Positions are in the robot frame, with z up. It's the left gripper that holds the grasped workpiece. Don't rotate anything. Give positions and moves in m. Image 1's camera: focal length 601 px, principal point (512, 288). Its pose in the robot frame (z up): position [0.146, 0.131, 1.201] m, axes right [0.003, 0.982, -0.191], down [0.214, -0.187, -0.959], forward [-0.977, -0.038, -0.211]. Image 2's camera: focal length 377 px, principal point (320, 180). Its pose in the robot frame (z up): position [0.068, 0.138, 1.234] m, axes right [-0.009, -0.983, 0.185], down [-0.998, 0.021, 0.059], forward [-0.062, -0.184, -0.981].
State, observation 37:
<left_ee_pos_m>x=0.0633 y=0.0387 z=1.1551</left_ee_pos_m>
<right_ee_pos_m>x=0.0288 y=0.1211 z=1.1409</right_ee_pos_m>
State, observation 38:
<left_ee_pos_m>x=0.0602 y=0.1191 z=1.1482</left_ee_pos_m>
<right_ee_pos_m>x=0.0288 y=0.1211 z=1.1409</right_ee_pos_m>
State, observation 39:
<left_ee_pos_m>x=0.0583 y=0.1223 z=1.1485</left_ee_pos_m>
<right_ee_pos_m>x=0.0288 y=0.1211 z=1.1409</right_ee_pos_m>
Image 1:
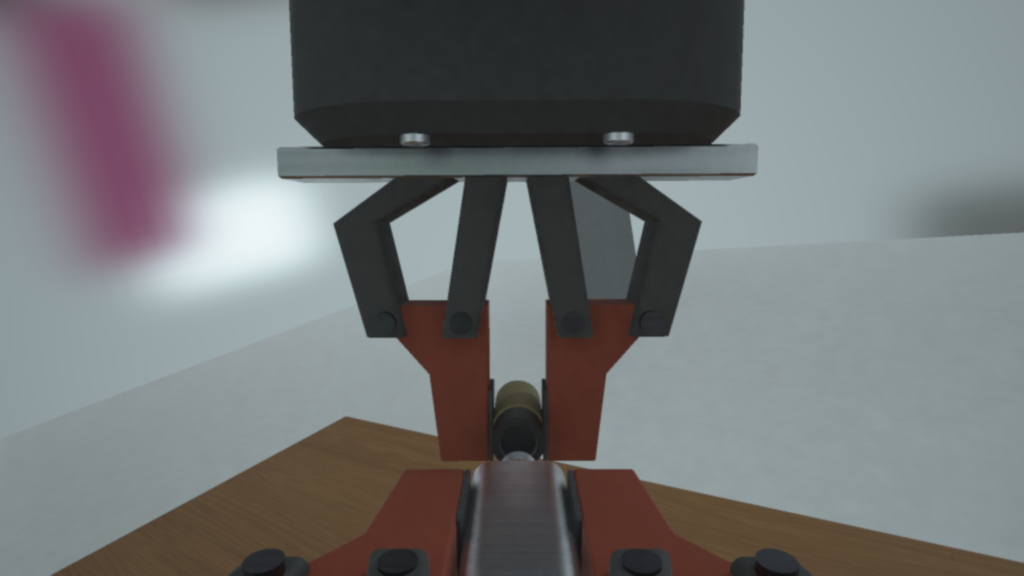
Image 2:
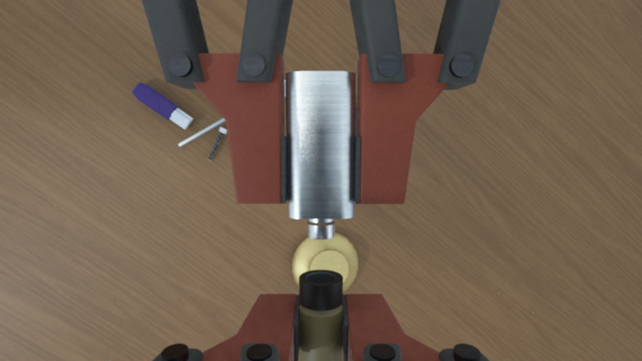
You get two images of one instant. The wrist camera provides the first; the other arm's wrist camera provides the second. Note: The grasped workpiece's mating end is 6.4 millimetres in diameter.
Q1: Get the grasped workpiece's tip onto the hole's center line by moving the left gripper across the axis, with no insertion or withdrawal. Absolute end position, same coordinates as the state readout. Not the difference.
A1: x=0.0583 y=0.1223 z=1.1486

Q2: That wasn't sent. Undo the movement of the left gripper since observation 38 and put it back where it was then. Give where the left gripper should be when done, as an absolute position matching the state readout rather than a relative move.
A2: x=0.0602 y=0.1191 z=1.1482
